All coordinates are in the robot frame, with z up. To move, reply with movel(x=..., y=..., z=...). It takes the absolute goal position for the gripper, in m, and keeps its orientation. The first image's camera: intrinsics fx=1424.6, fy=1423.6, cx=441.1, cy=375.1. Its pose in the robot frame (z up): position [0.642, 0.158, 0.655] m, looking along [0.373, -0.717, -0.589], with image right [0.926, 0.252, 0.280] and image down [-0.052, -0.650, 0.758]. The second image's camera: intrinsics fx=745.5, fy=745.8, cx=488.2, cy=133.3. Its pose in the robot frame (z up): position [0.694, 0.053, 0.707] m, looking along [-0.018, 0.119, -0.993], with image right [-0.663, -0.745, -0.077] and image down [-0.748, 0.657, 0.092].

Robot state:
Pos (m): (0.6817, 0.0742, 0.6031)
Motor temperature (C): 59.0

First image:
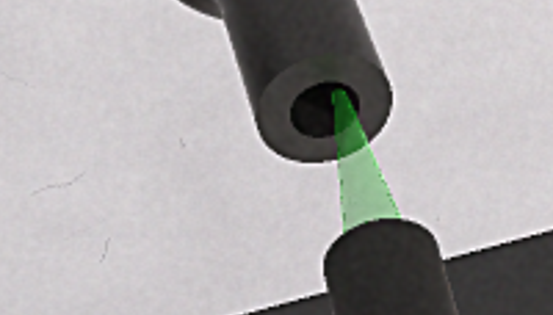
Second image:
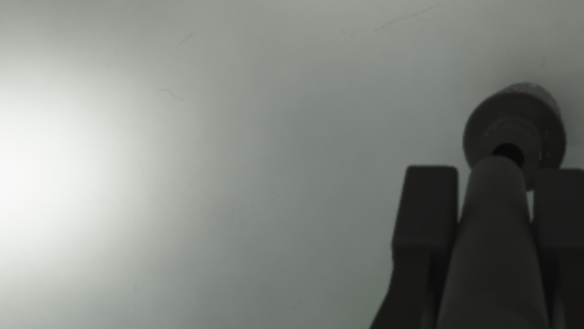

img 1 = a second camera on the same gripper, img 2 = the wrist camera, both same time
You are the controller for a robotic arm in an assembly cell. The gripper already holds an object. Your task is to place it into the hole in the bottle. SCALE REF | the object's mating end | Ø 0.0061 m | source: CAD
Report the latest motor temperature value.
59.0 C

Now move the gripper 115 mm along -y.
movel(x=0.6817, y=-0.0408, z=0.6031)
